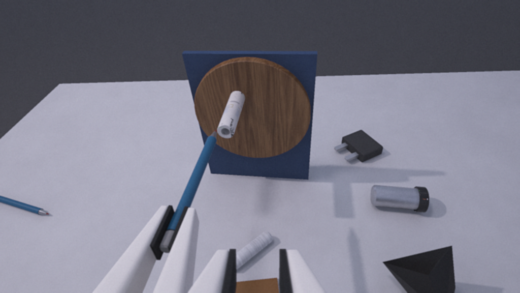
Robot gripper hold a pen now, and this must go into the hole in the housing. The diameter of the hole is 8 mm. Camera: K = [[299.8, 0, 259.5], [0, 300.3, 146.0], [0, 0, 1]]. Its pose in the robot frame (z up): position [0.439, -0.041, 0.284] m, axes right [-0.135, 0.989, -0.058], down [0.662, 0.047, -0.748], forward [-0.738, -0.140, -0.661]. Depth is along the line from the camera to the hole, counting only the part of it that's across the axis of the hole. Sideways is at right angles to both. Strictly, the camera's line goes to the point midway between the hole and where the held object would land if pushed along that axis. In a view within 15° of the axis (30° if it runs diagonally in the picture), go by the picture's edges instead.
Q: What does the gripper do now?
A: Tilt the pen's back end 2° farther from the camera, pivoting on its leading end. Shift the pen 7.8 mm right and 7.7 mm farther from the camera. Then guide it straight in.
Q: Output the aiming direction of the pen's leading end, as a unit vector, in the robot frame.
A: [-1.00, 0.00, -0.04]
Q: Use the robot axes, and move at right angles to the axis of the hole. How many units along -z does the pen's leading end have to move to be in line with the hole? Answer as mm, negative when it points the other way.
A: 10.2
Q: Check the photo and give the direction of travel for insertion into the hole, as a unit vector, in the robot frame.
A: [-1.00, 0.00, 0.00]
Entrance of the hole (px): (225, 131)
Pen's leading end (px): (216, 130)
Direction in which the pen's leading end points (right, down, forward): [0.14, -0.63, 0.76]
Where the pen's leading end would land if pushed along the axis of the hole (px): (219, 122)
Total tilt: 2°
